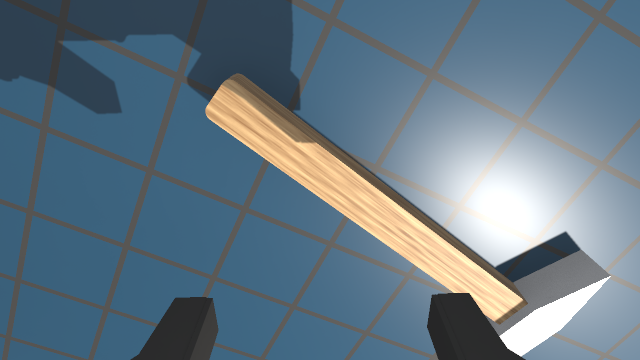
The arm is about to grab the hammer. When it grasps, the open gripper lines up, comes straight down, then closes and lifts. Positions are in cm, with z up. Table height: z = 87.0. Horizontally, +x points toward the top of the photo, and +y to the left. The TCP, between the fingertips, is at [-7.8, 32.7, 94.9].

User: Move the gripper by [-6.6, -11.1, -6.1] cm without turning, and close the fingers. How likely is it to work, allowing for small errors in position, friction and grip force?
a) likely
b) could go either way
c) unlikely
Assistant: a

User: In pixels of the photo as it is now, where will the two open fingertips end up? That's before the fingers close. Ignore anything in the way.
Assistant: [468, 320] and [587, 318]

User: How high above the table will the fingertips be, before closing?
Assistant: 1.9 cm

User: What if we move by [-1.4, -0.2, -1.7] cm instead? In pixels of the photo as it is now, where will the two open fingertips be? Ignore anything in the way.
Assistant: [238, 306] and [415, 303]

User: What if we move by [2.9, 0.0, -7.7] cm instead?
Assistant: [251, 139] and [389, 137]
